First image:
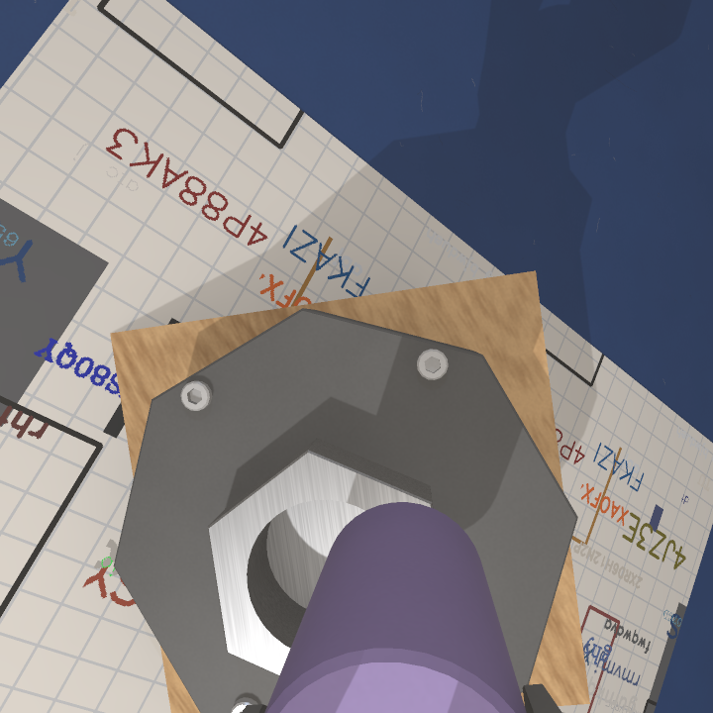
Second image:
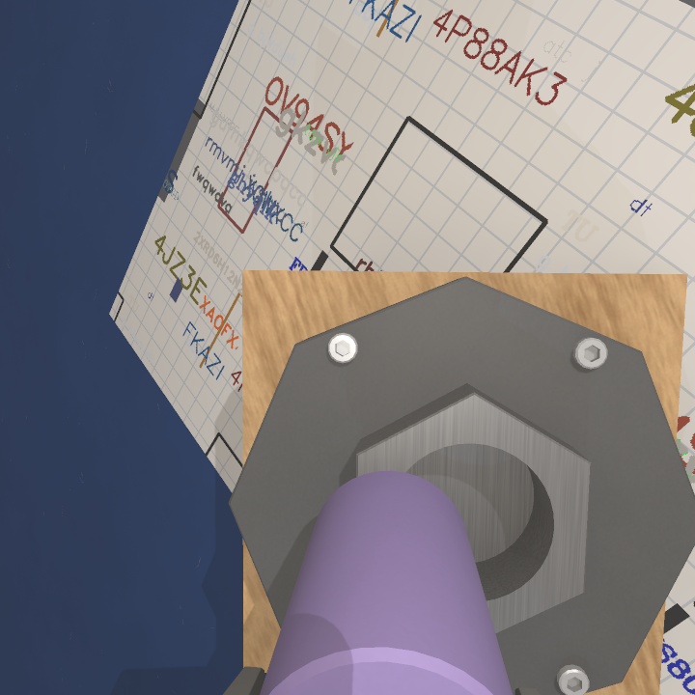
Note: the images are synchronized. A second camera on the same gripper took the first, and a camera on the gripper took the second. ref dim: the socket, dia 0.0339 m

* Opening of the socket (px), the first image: (326, 580)
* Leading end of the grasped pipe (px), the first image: (403, 580)
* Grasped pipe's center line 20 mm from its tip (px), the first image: (401, 633)
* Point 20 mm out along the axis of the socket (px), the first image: (310, 631)
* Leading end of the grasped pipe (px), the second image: (389, 545)
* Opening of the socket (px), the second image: (469, 523)
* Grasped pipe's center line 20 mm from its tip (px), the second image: (388, 604)
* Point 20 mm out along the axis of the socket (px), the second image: (484, 570)
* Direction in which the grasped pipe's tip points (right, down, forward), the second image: [0.08, -0.12, 0.99]
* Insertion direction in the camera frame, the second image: [0.09, -0.09, 0.99]
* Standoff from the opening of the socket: 8.0 mm
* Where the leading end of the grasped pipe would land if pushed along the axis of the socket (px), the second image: (390, 528)
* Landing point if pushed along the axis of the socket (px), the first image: (404, 563)
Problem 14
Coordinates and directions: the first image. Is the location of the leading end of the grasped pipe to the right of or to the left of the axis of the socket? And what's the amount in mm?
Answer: Right, 15.0 mm
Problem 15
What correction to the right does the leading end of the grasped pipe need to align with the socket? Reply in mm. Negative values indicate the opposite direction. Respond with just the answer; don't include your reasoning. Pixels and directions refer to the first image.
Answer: -15.0
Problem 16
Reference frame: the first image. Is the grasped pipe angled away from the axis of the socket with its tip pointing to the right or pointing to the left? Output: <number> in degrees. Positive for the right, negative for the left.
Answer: 0.9
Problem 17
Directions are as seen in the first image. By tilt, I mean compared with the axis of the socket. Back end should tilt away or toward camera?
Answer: away
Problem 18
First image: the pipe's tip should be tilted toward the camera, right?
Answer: yes
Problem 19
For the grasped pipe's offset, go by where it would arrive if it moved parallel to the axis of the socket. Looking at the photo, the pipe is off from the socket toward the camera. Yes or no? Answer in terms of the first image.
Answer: Yes
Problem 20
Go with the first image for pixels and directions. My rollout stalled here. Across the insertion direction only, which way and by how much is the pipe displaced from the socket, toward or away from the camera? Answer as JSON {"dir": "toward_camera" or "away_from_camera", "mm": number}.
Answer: {"dir": "toward_camera", "mm": 6.8}
